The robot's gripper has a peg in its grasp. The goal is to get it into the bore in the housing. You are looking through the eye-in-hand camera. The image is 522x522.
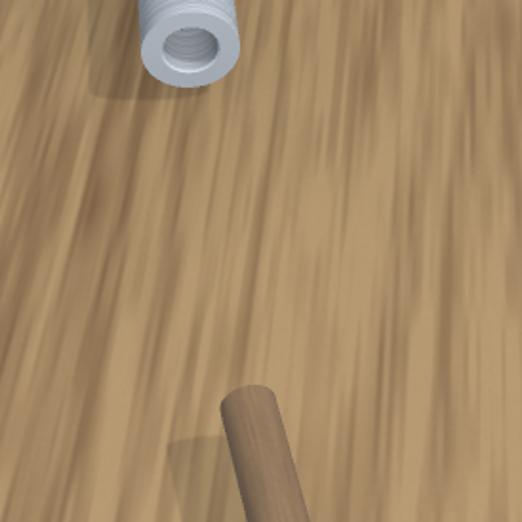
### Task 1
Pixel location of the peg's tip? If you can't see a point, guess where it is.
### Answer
(247, 403)
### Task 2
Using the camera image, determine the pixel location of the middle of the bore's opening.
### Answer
(190, 50)
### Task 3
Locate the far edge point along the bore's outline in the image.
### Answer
(192, 71)
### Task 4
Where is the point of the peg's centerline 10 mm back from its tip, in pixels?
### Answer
(264, 469)
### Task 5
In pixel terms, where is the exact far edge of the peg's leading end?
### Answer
(249, 421)
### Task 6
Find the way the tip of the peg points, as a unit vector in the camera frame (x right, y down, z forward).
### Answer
[-0.22, -0.58, 0.79]
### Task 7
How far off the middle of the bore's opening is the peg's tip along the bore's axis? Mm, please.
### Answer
67.8 mm
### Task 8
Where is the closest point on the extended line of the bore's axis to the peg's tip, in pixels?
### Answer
(225, 402)
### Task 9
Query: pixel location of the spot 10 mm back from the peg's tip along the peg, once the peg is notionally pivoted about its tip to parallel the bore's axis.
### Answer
(255, 471)
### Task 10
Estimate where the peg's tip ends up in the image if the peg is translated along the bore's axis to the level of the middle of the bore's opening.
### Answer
(209, 52)
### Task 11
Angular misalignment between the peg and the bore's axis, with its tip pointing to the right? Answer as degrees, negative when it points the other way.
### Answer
-7
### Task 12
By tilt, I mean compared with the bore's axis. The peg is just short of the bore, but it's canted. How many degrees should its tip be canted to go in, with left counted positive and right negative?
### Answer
-7°
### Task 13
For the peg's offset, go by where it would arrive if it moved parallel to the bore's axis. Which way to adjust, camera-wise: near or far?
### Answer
Near.
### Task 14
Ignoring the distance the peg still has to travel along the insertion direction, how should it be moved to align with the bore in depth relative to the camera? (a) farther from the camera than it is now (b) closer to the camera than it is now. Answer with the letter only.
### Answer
b
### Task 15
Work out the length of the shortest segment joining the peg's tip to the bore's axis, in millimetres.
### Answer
3.0
